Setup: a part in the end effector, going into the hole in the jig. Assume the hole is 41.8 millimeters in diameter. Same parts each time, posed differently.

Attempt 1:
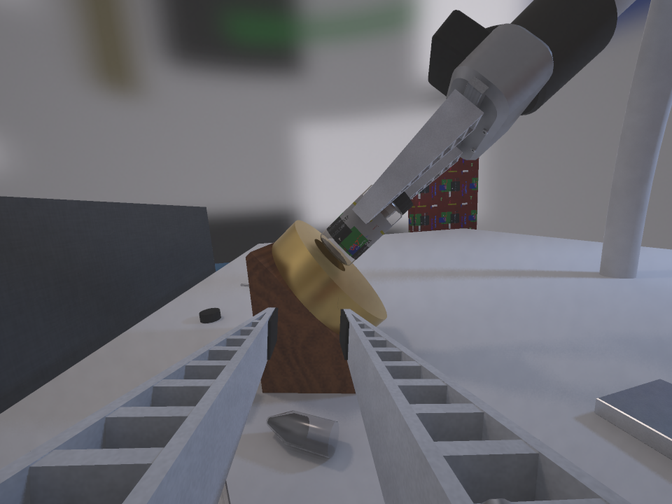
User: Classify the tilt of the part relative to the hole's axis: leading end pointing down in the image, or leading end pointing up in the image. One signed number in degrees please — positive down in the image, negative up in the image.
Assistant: 0

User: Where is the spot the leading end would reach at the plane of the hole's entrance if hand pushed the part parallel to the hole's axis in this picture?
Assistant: (330, 254)

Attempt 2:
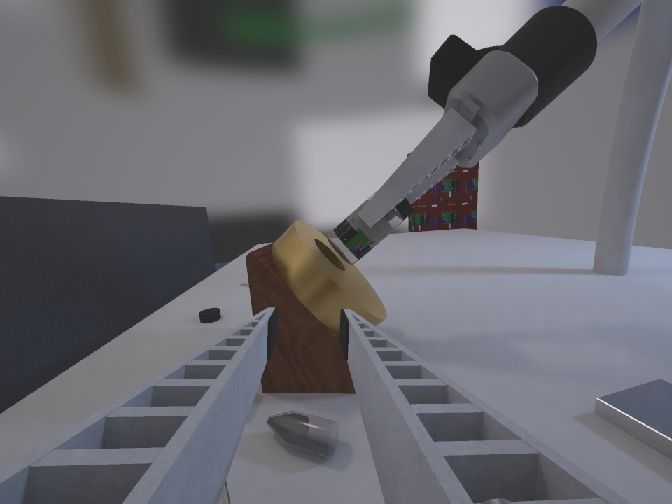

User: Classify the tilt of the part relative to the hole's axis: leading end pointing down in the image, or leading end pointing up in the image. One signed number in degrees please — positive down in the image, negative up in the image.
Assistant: -2

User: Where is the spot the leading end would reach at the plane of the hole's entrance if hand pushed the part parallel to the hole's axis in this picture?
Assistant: (335, 254)

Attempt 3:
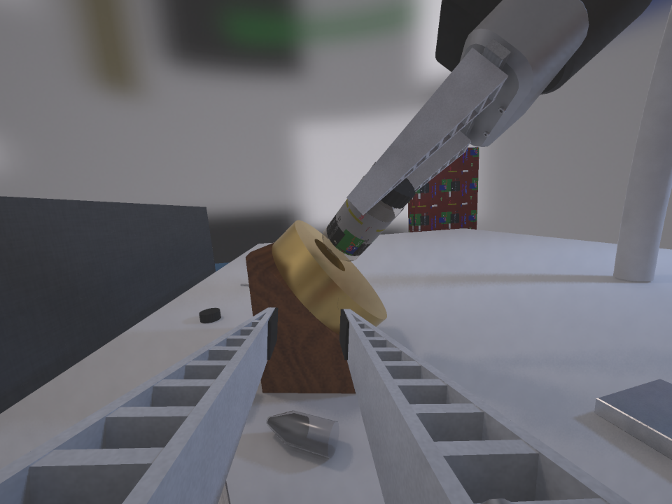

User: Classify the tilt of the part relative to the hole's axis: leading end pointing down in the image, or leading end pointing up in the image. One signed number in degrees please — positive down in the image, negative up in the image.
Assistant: +5

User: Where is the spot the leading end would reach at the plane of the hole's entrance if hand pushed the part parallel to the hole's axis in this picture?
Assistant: (329, 254)

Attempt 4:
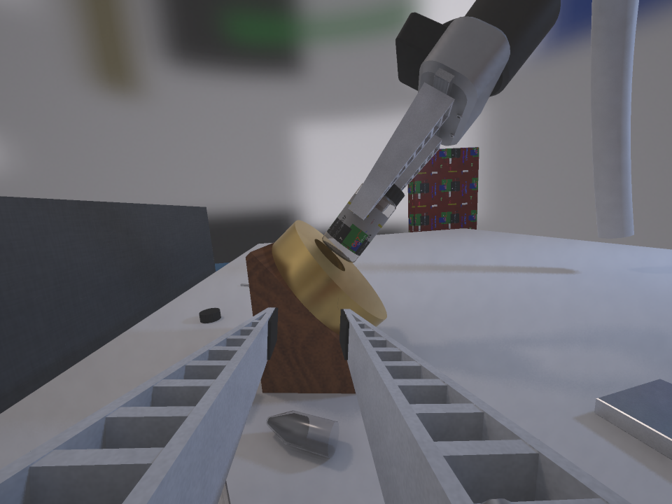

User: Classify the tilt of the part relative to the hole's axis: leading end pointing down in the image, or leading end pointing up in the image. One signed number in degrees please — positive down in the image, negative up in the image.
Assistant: +10

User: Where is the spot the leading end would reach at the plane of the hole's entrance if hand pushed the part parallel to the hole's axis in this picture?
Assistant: (333, 255)

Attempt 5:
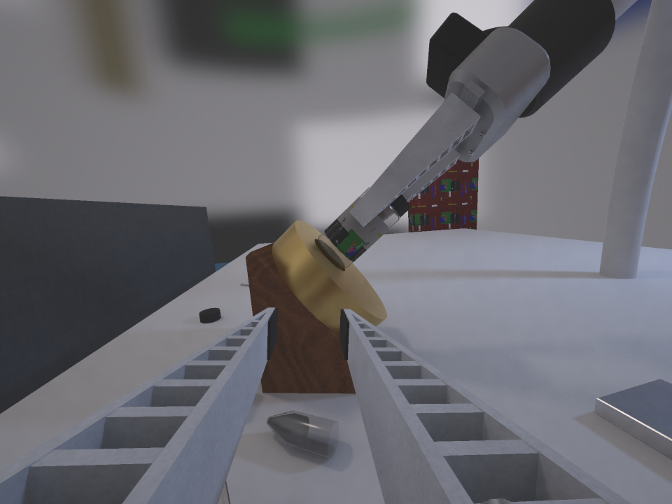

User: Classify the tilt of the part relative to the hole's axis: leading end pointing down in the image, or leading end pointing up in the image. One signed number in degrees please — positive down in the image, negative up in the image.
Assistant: 0

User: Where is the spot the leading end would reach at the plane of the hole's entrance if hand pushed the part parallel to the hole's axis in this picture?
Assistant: (330, 254)

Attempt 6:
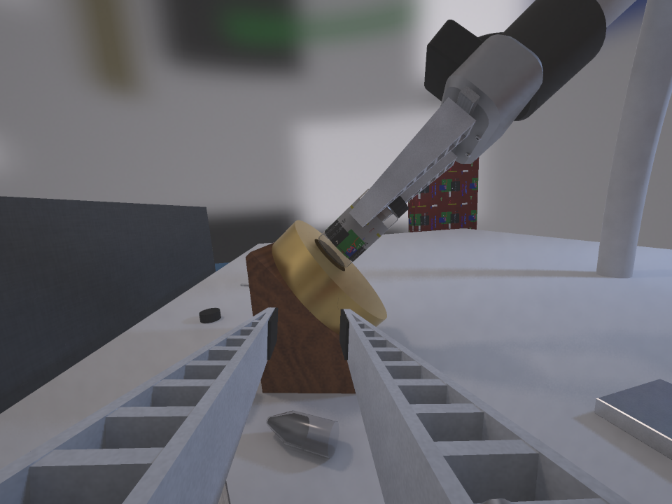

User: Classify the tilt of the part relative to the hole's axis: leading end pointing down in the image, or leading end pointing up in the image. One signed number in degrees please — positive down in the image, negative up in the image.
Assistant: 0

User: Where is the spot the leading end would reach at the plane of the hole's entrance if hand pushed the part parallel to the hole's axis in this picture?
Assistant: (330, 254)

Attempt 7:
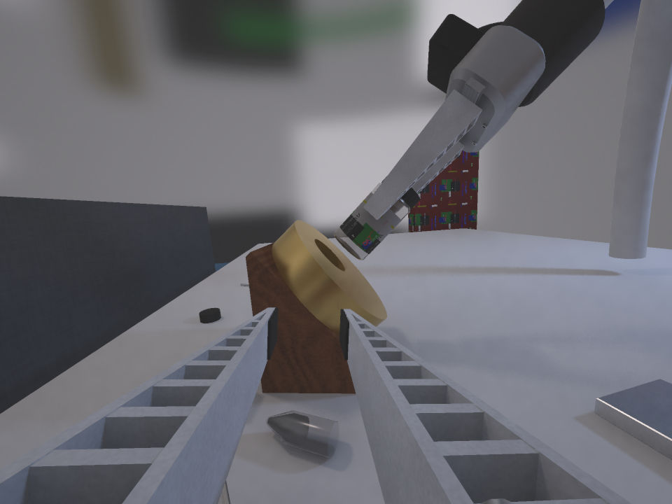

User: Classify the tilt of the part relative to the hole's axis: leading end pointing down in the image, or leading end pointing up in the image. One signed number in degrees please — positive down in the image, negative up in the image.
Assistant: +4

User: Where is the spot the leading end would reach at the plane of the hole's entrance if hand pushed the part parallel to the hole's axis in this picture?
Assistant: (337, 257)
